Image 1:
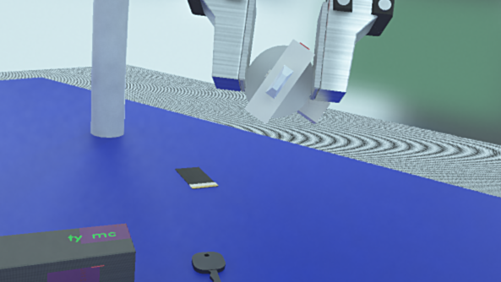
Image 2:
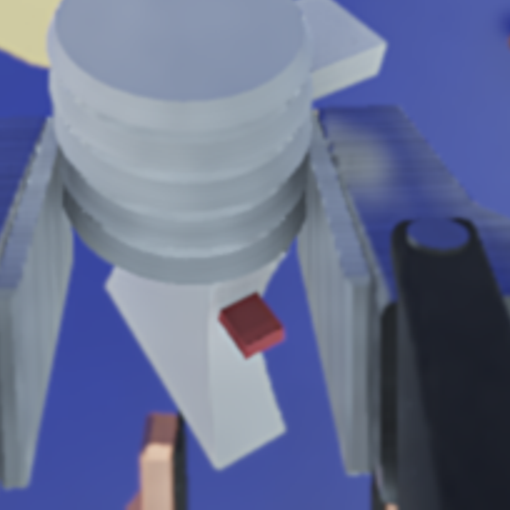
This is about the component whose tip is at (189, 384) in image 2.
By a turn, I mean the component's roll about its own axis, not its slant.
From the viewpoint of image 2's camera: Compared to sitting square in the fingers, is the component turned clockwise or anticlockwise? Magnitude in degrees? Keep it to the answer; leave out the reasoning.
anticlockwise, 28°

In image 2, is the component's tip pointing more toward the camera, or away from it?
away

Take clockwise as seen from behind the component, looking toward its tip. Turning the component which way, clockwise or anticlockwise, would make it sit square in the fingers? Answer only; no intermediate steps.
clockwise

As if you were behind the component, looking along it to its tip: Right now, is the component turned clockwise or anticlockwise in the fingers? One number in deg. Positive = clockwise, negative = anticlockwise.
-28

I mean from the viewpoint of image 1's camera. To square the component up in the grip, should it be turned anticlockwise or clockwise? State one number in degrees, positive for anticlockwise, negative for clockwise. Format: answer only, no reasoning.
28
